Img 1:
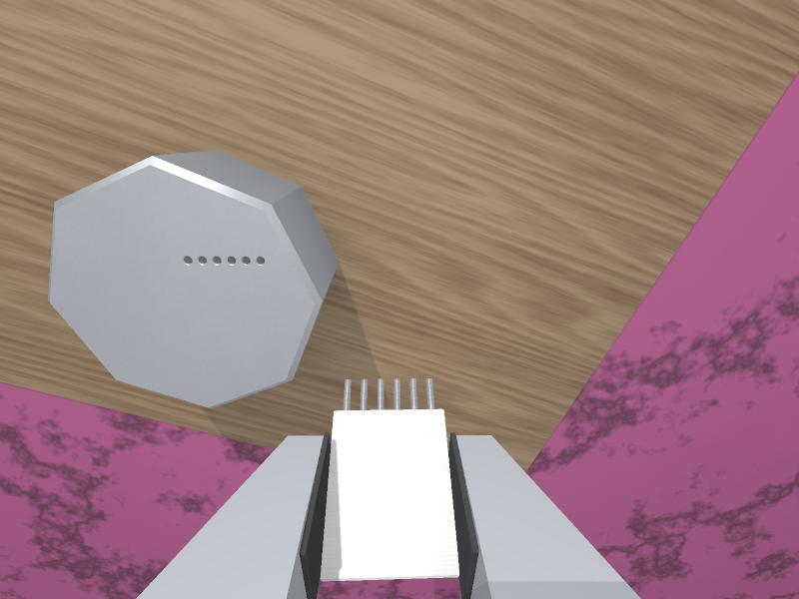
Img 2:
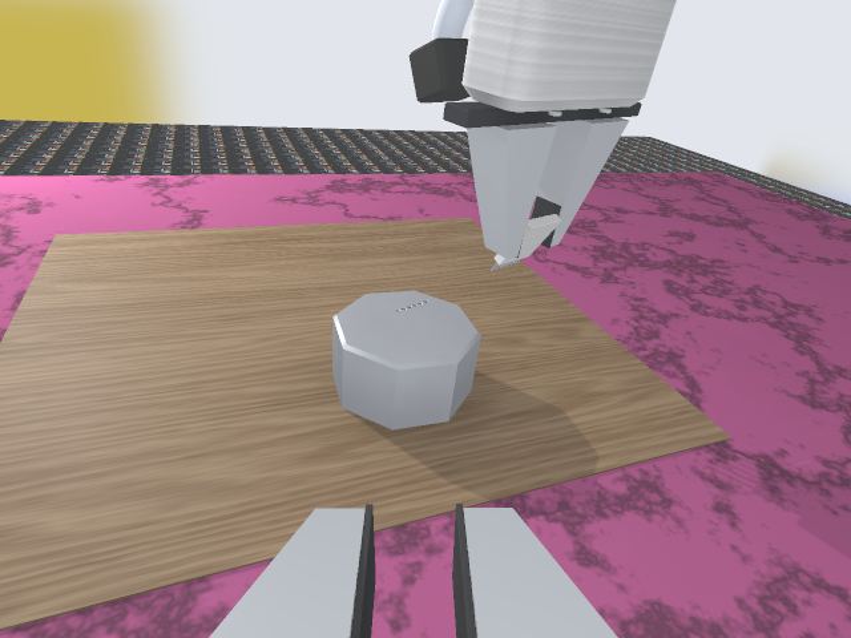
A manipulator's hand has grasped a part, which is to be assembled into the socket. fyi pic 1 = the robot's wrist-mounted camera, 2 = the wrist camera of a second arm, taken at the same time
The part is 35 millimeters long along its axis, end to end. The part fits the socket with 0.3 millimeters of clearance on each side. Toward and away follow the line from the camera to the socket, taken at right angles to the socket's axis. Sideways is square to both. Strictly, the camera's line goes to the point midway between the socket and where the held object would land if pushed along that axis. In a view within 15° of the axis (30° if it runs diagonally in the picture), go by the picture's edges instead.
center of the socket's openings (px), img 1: [224, 260]
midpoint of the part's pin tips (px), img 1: [388, 380]
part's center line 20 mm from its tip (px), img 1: [389, 481]
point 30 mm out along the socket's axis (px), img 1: [151, 315]
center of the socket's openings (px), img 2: [412, 306]
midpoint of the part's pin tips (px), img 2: [503, 266]
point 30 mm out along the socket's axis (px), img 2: [417, 250]
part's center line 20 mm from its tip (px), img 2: [526, 241]
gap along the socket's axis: 20.7 mm
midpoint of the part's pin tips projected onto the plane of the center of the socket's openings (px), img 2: [496, 302]
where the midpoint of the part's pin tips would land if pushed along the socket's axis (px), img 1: [389, 333]

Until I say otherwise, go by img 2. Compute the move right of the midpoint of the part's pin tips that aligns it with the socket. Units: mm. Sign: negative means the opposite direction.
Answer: -42.0

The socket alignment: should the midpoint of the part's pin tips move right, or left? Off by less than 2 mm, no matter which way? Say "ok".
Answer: left

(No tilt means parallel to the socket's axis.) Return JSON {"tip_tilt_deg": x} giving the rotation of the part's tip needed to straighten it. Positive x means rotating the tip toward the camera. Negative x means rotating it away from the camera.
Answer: {"tip_tilt_deg": 21}

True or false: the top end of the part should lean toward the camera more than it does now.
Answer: False

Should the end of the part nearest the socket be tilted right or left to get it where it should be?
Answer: right

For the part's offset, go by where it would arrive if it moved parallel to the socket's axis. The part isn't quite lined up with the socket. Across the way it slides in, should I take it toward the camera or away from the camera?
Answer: toward

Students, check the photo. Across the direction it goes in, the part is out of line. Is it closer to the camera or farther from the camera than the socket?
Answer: Farther

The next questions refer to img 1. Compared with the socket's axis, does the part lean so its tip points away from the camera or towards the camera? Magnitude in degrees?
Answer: 27 degrees towards

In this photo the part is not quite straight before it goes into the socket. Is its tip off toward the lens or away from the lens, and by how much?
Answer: Toward the lens, 27°
